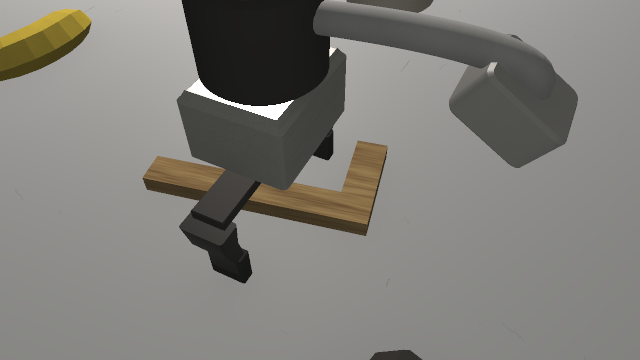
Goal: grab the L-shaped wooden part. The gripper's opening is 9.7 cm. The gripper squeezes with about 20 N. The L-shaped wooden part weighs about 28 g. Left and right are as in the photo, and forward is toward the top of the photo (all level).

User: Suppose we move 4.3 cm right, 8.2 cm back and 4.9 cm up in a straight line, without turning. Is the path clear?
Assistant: Yes.
